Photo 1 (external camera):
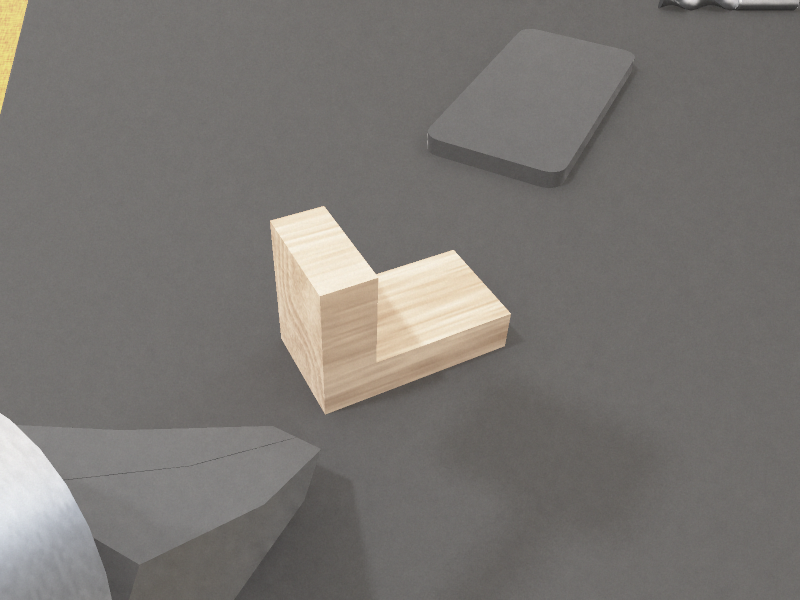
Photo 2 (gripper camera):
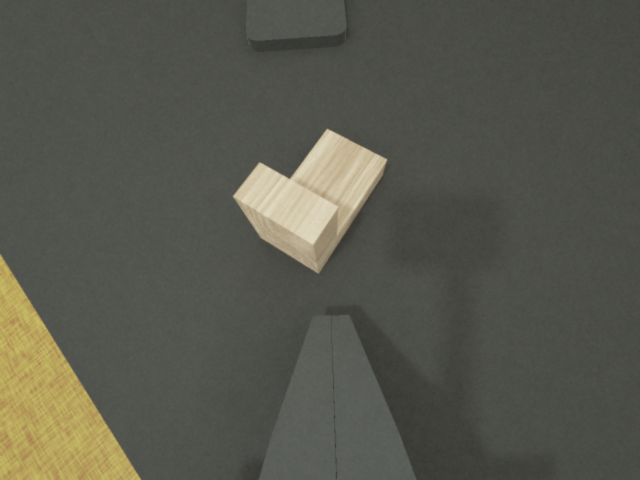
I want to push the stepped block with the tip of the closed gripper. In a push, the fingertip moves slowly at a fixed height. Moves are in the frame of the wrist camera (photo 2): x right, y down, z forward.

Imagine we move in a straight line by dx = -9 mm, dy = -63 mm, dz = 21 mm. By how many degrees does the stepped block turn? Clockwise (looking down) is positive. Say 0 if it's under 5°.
7

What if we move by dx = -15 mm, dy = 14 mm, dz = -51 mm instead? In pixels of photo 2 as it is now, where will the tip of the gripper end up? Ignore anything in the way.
(289, 412)

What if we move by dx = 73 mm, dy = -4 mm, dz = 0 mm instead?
(483, 316)

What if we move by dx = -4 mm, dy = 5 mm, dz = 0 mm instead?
(323, 334)

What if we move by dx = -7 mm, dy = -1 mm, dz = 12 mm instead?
(317, 316)

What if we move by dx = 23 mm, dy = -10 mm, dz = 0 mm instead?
(378, 303)
